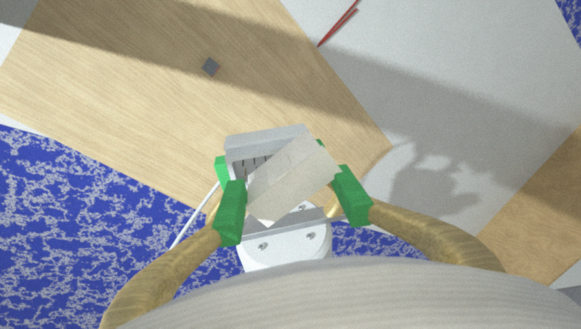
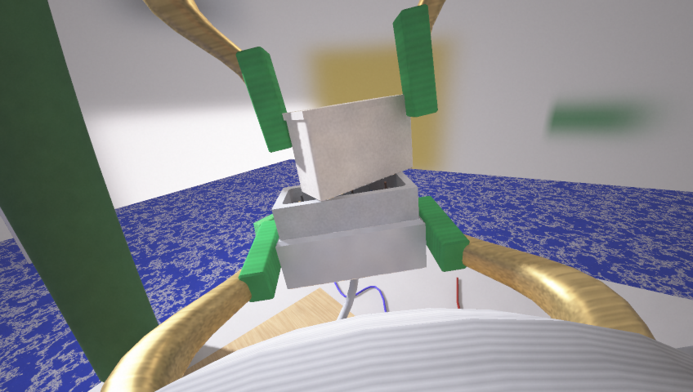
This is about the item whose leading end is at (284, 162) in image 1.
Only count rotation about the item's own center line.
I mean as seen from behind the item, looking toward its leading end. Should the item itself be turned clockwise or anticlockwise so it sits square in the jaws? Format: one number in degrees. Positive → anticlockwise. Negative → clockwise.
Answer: -31.2
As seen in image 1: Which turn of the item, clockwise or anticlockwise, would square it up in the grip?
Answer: Clockwise
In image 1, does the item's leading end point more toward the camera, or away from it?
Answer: Away
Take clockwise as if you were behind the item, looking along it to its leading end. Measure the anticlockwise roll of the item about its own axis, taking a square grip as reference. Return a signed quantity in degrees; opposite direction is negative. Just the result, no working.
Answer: +31.2
